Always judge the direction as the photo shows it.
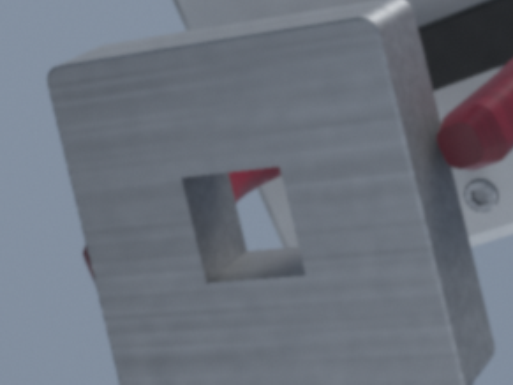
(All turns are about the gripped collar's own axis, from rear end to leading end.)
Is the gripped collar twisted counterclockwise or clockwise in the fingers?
clockwise
